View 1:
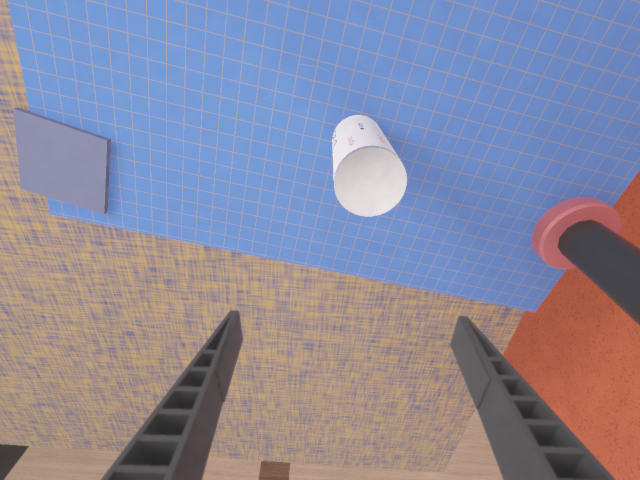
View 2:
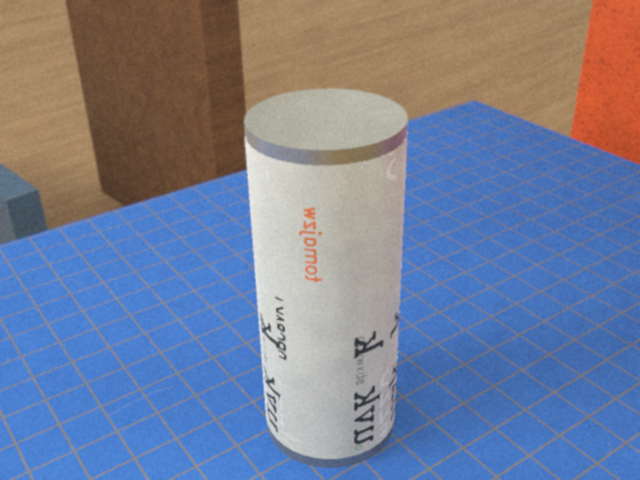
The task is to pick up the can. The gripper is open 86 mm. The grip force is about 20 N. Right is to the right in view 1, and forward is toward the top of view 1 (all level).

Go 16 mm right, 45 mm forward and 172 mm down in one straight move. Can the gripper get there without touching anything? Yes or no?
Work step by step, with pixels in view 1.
Path of the gripper's tip: (347, 328) to (359, 125)
Height above the table: 267 mm to 94 mm
Nothing is in the way.
Answer: Yes
